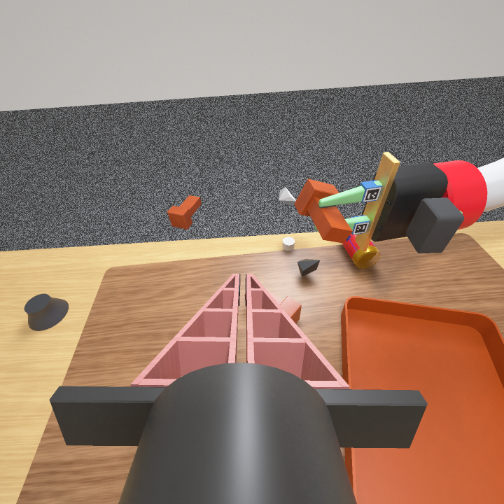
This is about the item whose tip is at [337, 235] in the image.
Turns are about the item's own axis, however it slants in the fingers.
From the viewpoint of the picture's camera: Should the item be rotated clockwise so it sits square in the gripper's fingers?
No
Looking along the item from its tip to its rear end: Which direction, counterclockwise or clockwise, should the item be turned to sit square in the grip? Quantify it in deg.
Counterclockwise, 22.4 degrees
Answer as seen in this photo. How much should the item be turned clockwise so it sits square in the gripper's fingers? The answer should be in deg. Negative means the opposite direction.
-22.4
